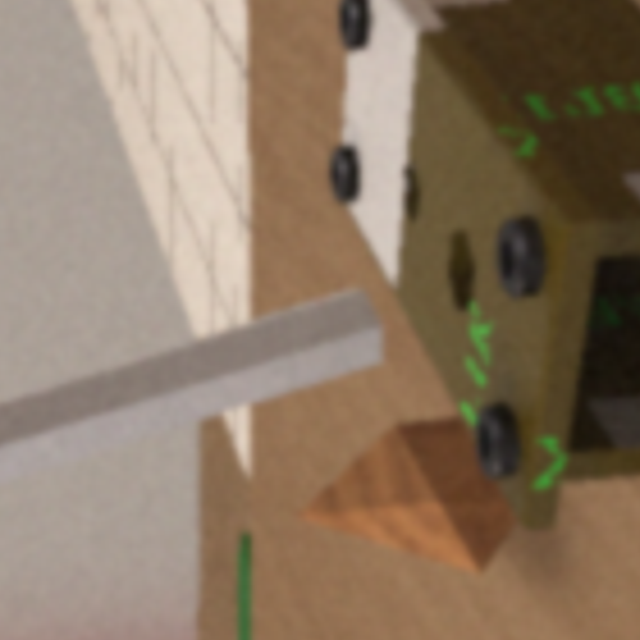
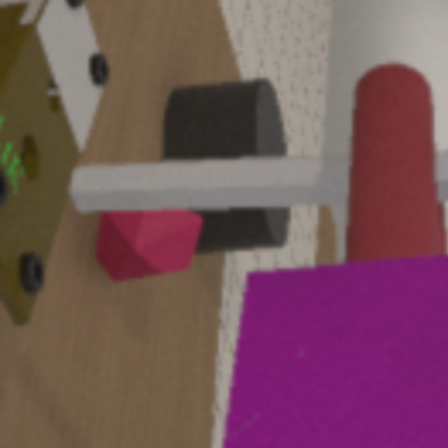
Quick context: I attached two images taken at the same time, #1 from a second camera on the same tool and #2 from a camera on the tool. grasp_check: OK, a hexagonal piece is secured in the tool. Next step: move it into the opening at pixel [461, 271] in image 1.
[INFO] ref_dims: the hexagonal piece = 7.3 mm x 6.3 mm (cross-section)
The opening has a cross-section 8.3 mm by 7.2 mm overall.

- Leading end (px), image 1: (365, 325)
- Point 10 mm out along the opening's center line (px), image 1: (348, 281)
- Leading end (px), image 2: (82, 188)
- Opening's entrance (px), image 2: (30, 157)
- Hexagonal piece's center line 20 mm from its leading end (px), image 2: (201, 184)
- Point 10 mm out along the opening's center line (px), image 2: (89, 151)
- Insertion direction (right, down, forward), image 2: [-1.00, 0.09, 0.04]
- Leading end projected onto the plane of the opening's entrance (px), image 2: (18, 194)
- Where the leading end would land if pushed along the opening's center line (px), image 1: (490, 314)
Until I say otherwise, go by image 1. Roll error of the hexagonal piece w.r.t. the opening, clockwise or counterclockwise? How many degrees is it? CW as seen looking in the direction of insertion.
3° clockwise
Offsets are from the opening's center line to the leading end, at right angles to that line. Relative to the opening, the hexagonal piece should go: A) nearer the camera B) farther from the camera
B
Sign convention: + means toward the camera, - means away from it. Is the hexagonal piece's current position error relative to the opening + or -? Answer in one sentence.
The error is +.
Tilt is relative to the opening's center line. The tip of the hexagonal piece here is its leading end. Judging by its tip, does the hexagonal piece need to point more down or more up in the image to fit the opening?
down
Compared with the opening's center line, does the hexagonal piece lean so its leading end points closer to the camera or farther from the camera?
Farther
